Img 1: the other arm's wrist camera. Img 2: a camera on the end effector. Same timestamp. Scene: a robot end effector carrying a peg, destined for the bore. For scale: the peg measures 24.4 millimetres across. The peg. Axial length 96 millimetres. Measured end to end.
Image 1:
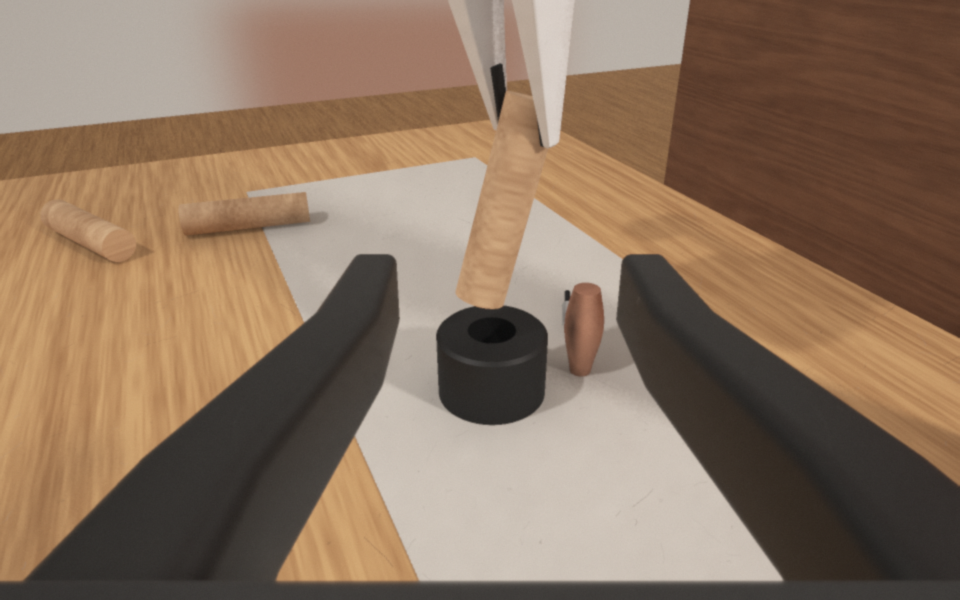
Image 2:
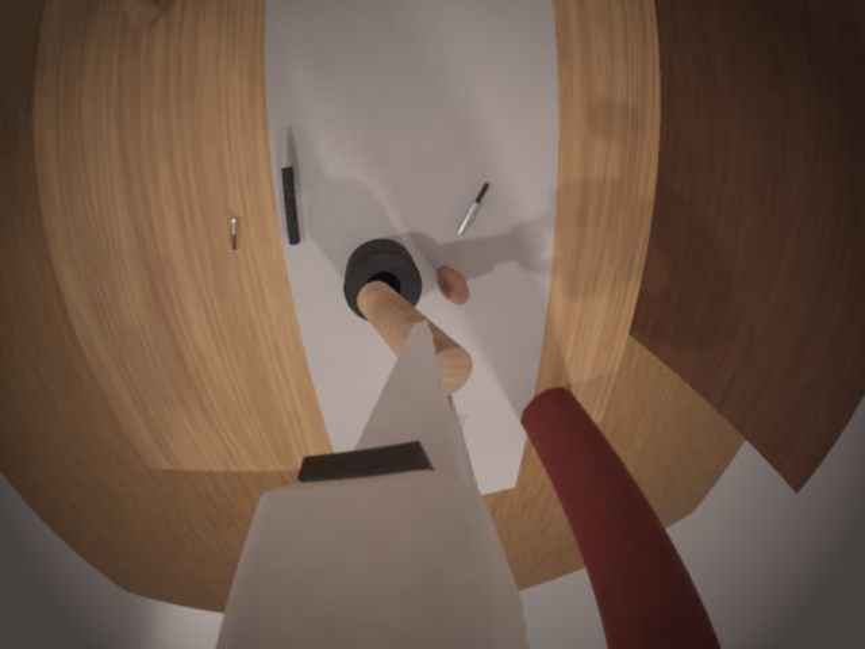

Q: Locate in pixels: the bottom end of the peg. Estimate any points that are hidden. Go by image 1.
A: [479, 297]

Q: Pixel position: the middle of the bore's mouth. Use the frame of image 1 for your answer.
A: [491, 330]

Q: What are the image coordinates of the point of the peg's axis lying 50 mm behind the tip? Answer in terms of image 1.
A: [506, 199]

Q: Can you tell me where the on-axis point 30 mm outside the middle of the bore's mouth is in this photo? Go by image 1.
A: [492, 277]

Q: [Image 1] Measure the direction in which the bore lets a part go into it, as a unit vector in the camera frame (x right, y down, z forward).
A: [0.00, 0.86, 0.50]

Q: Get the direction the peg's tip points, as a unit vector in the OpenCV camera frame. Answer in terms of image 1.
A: [-0.24, 0.90, 0.36]

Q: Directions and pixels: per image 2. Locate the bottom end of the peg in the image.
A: [375, 299]

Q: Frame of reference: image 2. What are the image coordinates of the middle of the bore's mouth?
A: [383, 287]

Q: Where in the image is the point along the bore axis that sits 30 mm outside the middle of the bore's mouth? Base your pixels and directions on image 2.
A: [386, 304]

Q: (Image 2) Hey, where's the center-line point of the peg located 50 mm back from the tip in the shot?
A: [405, 329]

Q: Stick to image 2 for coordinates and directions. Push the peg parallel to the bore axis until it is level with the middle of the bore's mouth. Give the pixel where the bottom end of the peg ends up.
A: [374, 288]

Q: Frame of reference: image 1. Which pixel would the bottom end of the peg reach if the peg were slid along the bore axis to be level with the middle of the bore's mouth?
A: [479, 332]

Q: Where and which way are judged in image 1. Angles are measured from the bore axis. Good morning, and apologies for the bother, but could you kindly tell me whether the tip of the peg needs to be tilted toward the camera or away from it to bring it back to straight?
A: Away

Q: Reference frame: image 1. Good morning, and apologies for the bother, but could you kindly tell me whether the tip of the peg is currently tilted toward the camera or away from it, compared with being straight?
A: Toward

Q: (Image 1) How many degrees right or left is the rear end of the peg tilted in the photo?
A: 14° right.

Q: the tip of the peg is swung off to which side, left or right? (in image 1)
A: left

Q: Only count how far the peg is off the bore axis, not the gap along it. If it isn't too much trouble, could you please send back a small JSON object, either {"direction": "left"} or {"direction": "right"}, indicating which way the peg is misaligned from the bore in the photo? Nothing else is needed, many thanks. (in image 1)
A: {"direction": "left"}

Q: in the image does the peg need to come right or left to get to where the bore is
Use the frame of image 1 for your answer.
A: right

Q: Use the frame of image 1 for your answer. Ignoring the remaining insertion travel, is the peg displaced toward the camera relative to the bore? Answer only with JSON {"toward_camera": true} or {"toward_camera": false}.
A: {"toward_camera": true}
